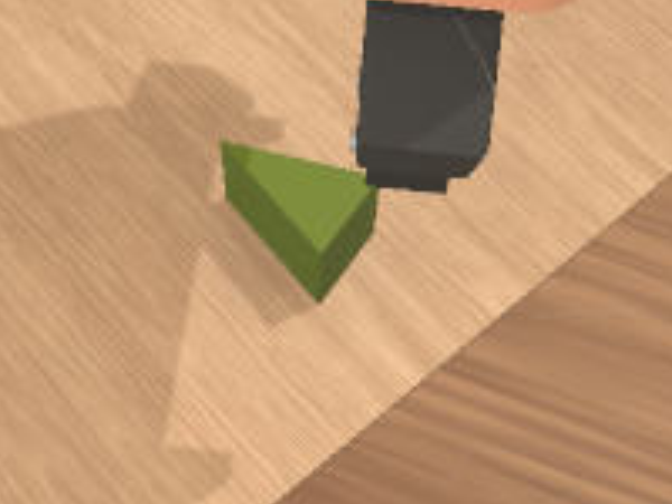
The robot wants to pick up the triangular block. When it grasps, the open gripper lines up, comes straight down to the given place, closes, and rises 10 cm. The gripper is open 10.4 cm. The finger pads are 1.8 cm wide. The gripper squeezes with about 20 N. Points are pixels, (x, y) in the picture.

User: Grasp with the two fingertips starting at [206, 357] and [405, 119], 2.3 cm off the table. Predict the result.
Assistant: It's held firmly, and lifts cleanly.
